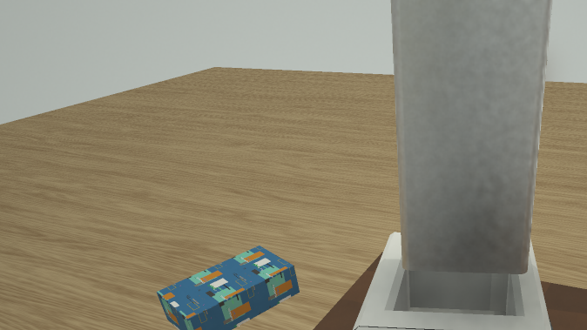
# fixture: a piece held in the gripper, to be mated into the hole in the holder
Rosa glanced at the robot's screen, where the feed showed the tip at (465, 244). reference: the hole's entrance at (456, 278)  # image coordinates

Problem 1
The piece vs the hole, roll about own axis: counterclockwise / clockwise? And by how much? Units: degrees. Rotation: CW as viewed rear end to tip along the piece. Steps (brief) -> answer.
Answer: Across its tip, its midline runs from (408, 242) to (523, 246)
Matched to the hole, that would run from (408, 242) to (523, 246)
So it's rolled about 0°
So: 0 deg

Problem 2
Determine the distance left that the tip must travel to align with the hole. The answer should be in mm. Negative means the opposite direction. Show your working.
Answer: Tip at (465, 244), hole at (456, 278)
Gap along the axis ≈ 10.4 mm
Pushed straight in, it lands at (464, 278)
Its miss has a component of 8.1 px right
Scale that way ≈ 3.67 px/mm
Offset = 8.1 / 3.67 = 2.2 mm
So: 2.2
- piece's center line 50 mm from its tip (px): (470, 36)
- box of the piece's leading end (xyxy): [400, 220, 528, 274]
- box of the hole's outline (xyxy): [392, 251, 517, 311]
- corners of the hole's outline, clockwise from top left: (408, 251), (509, 255), (517, 311), (392, 306)
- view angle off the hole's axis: 60 deg
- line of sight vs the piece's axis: 64 deg
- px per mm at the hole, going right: 3.7
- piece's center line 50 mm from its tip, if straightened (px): (470, 36)
